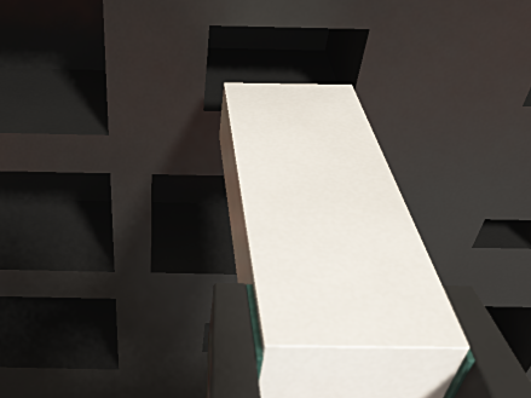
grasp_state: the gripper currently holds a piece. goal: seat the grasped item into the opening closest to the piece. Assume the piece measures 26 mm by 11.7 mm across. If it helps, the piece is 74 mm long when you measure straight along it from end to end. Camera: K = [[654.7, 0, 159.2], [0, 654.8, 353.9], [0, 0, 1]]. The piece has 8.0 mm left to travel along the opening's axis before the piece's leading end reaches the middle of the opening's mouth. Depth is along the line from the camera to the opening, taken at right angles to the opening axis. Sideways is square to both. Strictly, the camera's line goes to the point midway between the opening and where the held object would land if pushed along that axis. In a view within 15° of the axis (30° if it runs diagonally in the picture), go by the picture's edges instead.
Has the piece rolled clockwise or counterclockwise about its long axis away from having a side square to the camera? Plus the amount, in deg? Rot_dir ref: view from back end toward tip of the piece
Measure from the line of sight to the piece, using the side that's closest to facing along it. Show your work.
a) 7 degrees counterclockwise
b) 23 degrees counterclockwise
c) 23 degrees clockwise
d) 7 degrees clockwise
Across its tip, its midline runs from (221, 110) to (345, 111)
Square to the camera, that would run from (224, 132) to (345, 88)
So it's rolled about 23° clockwise
Final answer: c

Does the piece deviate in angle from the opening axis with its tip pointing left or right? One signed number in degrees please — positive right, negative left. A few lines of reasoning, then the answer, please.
Tip at (283, 110)
50 mm back along its center line: (325, 262)
If it were straight, that would be at (320, 264)
The difference has a component of 5.1 px right
At about 6.57 px/mm, that's 5.1 / 6.57 = 0.8 mm
Its back end leans asin(0.8 / 50) = 1° that way, so its tip points left
Final answer: -1

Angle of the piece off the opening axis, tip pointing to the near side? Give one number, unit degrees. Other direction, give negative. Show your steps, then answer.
Tip at (283, 110)
50 mm back along its center line: (325, 262)
If it were straight, that would be at (320, 264)
The difference has a component of 0.6 px to the near side
At about 4.77 px/mm, that's 0.6 / 4.77 = 0.1 mm
Its back end leans asin(0.1 / 50) = 0° that way
Final answer: 0

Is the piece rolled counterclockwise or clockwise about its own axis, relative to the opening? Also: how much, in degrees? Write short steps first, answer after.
Across its tip, its midline runs from (221, 110) to (345, 111)
Matched to the opening, that would run from (221, 110) to (345, 111)
So it's rolled about 0°
Final answer: 0 degrees

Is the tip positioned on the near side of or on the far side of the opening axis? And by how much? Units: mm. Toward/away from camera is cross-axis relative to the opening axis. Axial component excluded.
4.3 mm to the far side

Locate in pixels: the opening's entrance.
(282, 71)

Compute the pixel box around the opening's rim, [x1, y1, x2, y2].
[203, 25, 369, 114]

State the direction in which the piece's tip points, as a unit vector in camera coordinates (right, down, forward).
[0.00, -0.73, 0.68]

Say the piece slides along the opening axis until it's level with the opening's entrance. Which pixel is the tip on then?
(279, 93)
